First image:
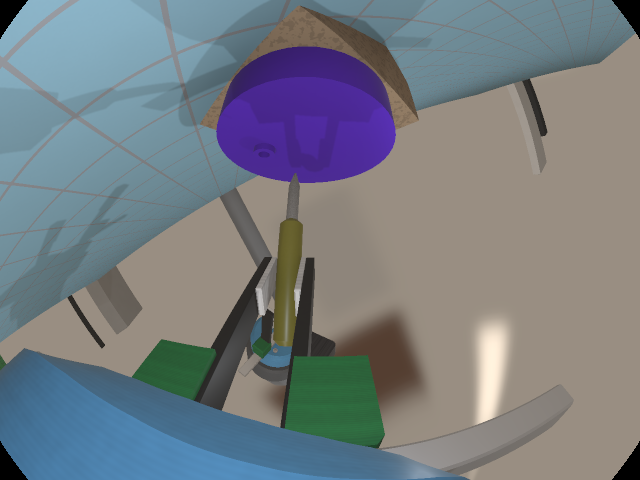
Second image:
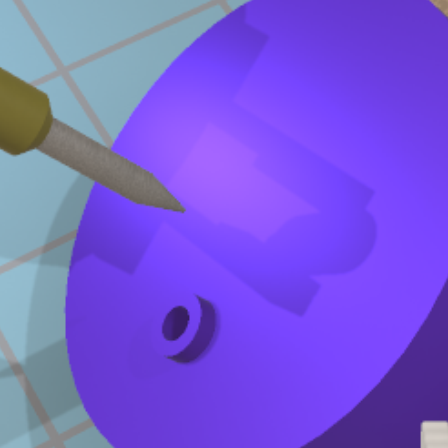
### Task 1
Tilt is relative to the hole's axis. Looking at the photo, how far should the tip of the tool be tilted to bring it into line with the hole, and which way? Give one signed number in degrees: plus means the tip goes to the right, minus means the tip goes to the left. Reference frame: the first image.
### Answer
-3°
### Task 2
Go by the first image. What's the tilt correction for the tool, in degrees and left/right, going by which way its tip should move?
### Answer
3° left
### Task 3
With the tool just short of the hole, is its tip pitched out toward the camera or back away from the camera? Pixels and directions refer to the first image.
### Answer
Back away from the camera
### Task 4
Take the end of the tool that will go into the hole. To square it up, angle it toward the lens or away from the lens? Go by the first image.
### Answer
Toward the lens
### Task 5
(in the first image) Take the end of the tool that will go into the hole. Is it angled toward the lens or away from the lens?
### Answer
Away from the lens
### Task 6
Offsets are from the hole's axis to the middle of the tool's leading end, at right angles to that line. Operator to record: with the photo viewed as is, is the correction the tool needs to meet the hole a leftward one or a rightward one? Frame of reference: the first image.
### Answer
Leftward
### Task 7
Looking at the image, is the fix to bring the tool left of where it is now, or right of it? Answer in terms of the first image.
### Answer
The fix is to bring it left.
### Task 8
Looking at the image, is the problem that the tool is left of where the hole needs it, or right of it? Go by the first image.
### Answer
It's right of it.
